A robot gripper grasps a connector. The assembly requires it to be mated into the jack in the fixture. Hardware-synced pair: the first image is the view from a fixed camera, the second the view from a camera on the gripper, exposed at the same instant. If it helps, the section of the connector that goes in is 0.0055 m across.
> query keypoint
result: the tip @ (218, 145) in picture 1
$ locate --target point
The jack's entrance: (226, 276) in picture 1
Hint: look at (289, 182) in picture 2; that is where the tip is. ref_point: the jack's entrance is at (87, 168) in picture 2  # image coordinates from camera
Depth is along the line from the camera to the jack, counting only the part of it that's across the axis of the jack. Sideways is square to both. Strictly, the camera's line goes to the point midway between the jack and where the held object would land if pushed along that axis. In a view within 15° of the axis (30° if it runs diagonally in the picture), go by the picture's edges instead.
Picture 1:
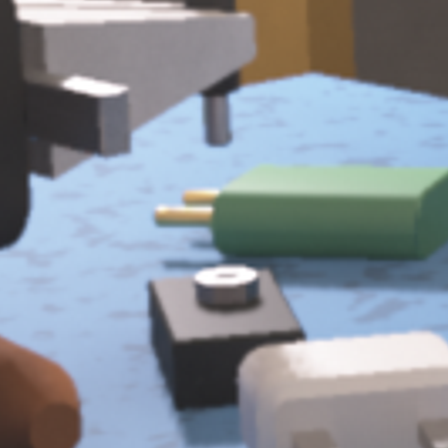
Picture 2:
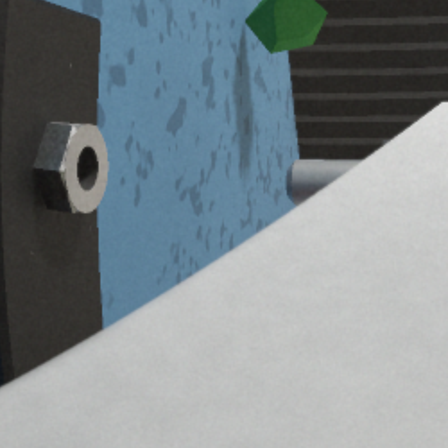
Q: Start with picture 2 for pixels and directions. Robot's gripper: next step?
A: It's lined up and straight, so slide it straight in.
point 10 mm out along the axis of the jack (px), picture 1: (223, 226)
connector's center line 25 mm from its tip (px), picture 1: (210, 20)
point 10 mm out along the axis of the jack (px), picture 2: (158, 175)
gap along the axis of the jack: 26.4 mm
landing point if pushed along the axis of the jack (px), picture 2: (87, 168)
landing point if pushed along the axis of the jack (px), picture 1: (225, 276)
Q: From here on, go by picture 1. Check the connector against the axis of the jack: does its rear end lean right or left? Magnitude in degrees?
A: 0.0°
